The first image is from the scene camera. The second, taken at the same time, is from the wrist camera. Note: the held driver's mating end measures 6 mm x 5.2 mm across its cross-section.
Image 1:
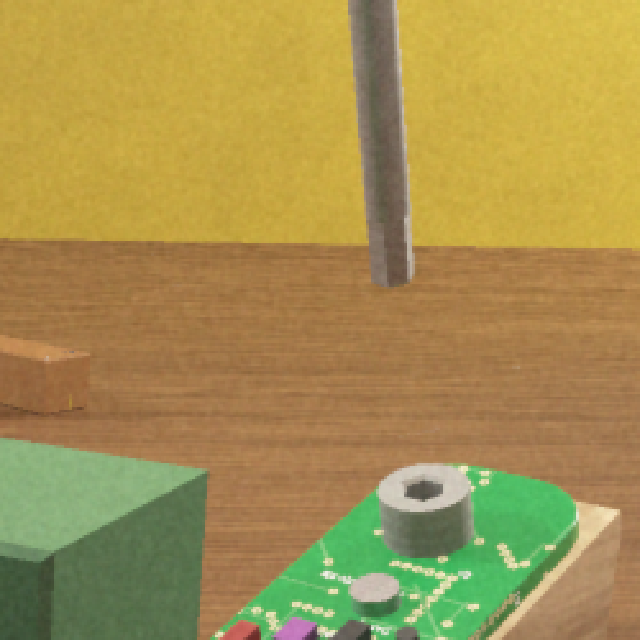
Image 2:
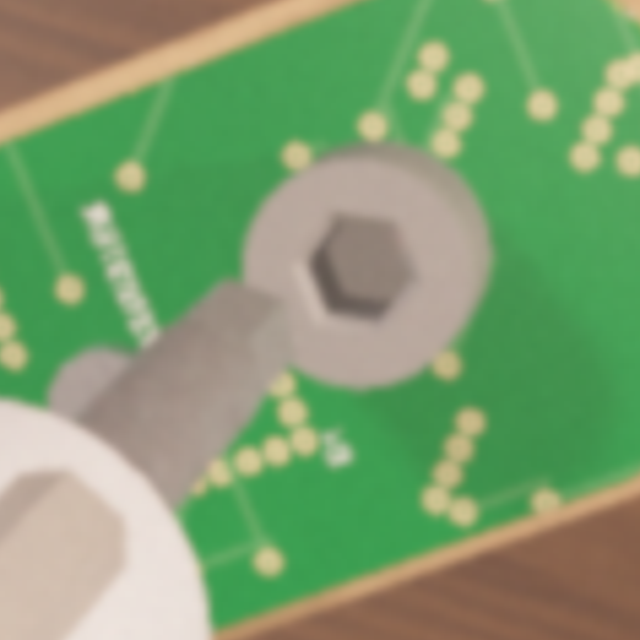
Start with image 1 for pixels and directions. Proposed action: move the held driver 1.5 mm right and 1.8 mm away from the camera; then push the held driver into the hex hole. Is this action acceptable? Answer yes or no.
No. That move goes the wrong way. Tilt the held driver's back end 2° away from the camera, pivoting on its tip. Turn it 12° counterclockwise, as seen from its back end. Shift the held driver 1.5 mm right and 1.8 mm toward the camera. Then push it straight in.
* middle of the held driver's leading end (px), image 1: (393,279)
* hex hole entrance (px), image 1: (423,487)
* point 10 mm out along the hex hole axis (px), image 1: (418,428)
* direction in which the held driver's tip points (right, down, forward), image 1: [0.19, 0.81, 0.56]
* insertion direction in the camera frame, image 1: [0.21, 0.83, 0.52]
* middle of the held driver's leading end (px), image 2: (241,334)
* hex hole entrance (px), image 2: (356,273)
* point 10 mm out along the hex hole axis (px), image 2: (326,303)
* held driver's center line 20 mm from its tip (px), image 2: (152,432)
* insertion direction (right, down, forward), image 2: [0.14, -0.23, 0.96]
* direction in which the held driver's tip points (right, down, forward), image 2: [0.14, -0.27, 0.95]
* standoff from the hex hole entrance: 33.0 mm
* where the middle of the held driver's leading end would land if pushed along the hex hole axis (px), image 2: (352,234)
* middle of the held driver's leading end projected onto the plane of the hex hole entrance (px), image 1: (412,482)
